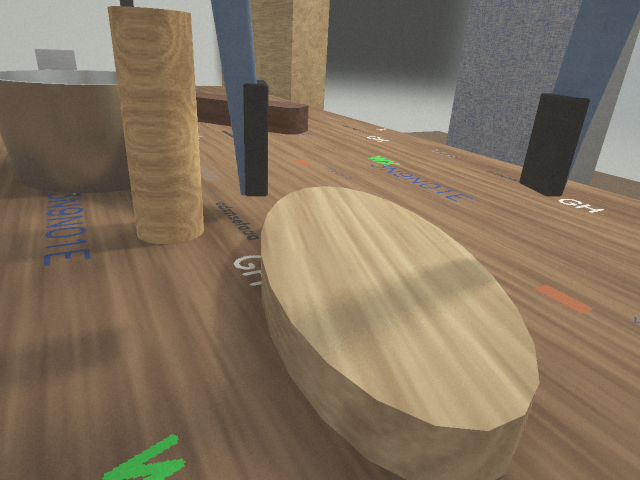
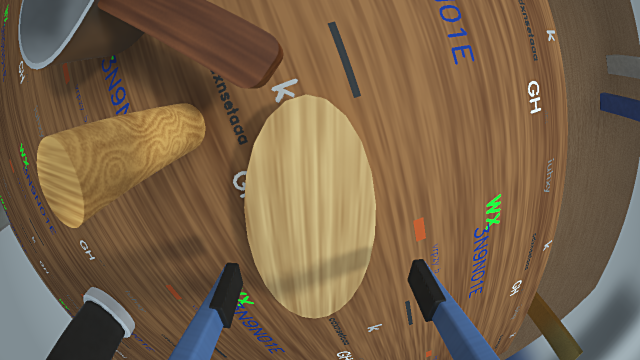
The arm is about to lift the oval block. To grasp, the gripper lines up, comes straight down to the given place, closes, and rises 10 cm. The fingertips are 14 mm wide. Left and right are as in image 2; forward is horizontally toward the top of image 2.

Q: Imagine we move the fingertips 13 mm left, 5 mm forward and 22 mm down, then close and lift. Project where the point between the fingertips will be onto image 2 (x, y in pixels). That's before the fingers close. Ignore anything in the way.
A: (304, 246)

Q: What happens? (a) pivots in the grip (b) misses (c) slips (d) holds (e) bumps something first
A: b

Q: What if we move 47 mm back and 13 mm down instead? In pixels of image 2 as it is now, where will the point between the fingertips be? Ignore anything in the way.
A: (324, 309)

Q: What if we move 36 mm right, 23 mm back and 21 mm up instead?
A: (390, 323)
